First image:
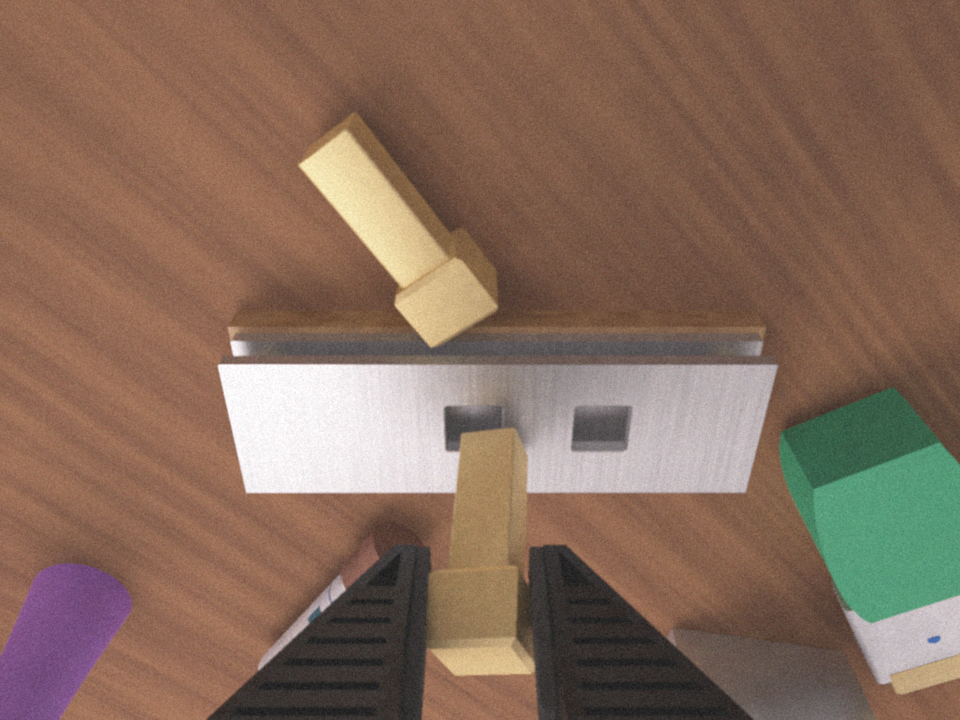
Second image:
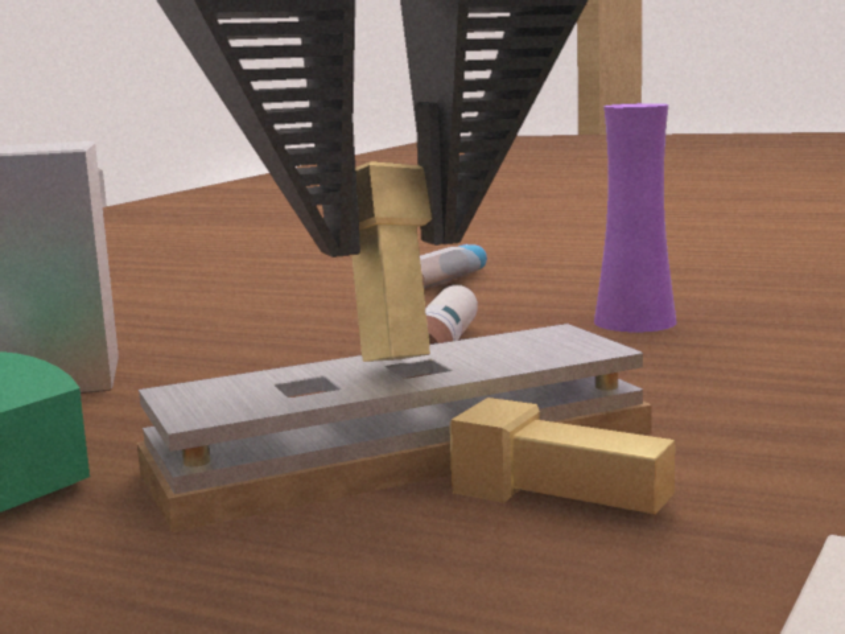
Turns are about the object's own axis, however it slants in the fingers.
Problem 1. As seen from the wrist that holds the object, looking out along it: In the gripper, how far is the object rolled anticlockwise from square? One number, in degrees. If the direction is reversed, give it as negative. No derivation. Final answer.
17
